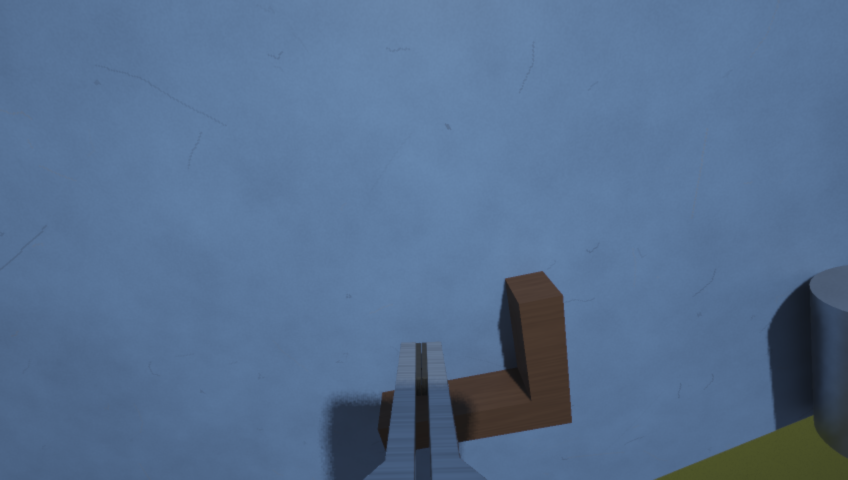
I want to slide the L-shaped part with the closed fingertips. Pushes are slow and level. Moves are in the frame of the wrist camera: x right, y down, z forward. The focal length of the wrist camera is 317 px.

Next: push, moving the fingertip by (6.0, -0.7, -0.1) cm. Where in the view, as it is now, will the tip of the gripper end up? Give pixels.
(557, 335)

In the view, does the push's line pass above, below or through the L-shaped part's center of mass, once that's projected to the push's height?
Above it

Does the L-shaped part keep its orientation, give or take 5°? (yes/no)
no

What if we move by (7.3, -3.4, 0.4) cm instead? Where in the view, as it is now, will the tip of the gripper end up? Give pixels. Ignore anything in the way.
(582, 273)
